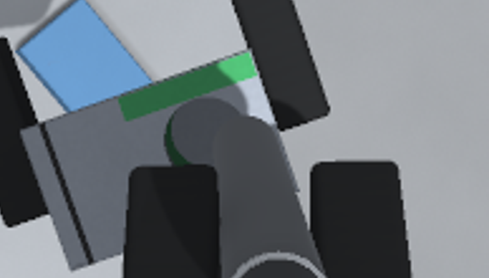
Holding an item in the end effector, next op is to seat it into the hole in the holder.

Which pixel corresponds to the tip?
[245, 148]

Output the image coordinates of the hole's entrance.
[206, 140]

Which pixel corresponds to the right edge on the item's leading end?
[278, 147]

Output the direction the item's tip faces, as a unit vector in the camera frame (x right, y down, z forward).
[-0.04, -0.16, 0.99]

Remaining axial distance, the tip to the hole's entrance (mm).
Hard to tell from nearly end-on: about 12 to 36 mm. A side view would help.

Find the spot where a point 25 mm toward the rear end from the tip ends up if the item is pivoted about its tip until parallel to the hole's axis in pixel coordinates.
[248, 161]

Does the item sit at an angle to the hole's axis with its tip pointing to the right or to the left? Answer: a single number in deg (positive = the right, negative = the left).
-1

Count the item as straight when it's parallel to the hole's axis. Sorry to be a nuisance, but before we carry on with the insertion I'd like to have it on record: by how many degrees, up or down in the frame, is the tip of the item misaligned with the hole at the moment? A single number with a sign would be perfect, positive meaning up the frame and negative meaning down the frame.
+5°

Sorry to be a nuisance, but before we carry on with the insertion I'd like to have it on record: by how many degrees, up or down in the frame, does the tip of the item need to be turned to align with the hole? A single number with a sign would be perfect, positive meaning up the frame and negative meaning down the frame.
-5°

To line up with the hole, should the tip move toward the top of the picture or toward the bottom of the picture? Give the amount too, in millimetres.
Up, 0.2 mm

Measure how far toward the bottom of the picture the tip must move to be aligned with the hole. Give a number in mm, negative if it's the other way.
-0.2
